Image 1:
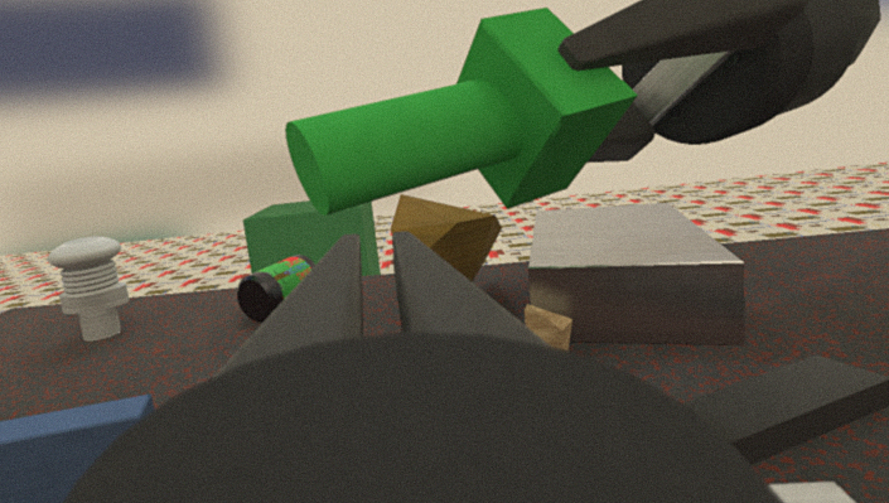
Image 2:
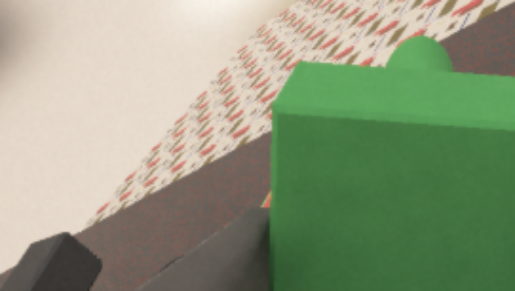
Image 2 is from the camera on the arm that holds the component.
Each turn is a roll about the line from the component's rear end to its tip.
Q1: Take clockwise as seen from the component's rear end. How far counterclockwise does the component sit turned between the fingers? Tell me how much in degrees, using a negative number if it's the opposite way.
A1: -7
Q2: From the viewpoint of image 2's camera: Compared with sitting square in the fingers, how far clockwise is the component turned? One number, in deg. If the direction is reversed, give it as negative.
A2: 7
